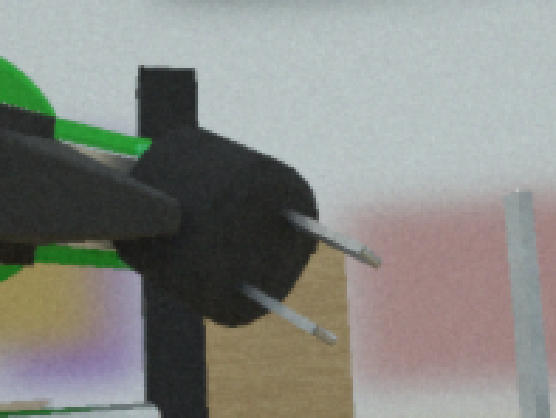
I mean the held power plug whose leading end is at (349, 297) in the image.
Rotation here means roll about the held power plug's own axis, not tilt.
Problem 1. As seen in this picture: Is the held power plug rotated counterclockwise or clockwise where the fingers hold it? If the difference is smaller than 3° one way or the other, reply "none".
Clockwise
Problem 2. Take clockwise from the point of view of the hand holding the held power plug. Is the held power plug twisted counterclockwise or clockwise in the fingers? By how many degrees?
Counterclockwise, 19°
